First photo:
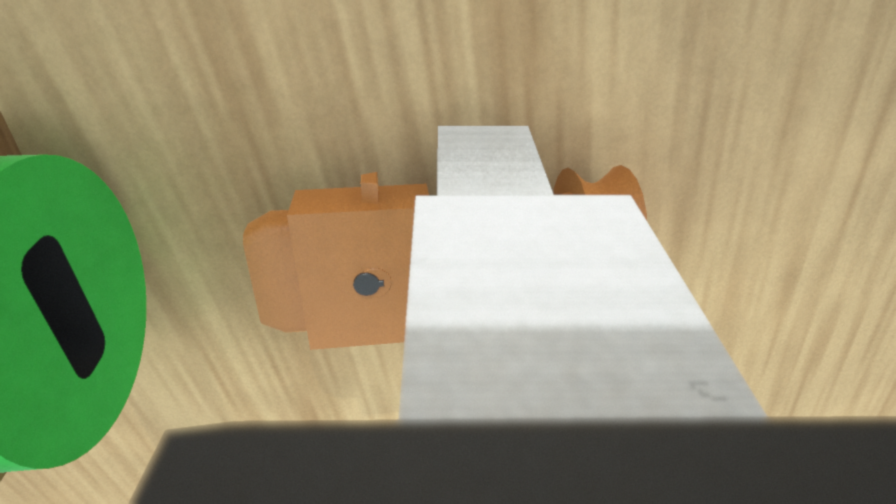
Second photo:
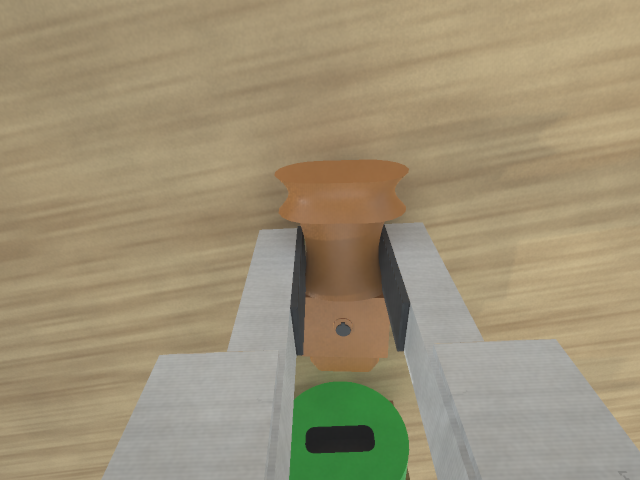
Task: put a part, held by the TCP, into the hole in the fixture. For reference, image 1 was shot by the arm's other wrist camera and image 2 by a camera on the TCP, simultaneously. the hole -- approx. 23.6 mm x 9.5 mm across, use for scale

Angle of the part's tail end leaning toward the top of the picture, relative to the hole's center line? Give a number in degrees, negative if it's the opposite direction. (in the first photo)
1
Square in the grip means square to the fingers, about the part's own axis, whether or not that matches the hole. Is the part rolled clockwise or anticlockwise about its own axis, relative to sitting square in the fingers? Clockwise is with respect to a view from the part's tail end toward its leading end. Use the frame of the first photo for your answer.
Clockwise
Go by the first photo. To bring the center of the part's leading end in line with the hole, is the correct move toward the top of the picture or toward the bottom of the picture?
Down
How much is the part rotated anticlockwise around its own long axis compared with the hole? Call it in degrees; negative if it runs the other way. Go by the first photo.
-5
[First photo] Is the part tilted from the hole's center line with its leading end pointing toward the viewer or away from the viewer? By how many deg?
1° toward
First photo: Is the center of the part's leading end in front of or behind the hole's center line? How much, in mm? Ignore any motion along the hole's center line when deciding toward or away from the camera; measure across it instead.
9.6 mm behind
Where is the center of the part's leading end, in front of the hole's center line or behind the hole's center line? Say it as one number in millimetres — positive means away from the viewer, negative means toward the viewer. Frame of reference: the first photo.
9.6
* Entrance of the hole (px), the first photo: [68, 310]
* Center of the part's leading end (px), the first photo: [255, 275]
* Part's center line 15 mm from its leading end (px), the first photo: [344, 269]
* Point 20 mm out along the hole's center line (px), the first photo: [205, 302]
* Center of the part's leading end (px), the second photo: [344, 363]
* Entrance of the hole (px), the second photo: [339, 438]
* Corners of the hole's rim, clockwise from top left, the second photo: [305, 427], [372, 424], [376, 451], [304, 453]
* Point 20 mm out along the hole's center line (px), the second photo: [338, 400]
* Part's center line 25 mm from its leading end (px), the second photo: [343, 302]
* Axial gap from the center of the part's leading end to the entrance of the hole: 25.0 mm
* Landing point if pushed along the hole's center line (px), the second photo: [345, 412]
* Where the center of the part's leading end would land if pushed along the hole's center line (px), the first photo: [103, 282]
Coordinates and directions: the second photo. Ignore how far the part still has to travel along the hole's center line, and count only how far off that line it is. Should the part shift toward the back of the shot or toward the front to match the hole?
Toward the front
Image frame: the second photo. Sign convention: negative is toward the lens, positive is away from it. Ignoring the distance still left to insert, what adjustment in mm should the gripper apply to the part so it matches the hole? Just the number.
-10.1
